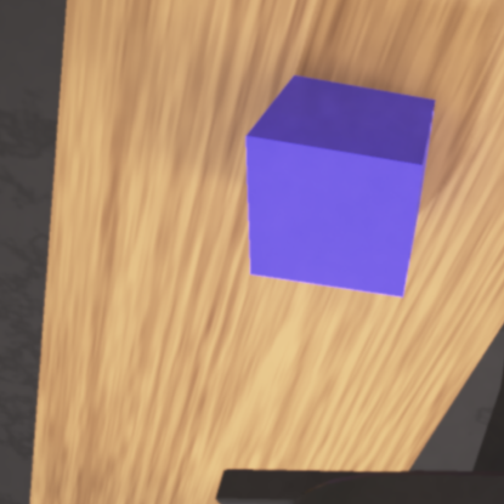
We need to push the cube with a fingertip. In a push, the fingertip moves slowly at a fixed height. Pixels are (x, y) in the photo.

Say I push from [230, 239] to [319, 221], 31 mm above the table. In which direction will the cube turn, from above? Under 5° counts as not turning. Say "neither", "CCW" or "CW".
CCW
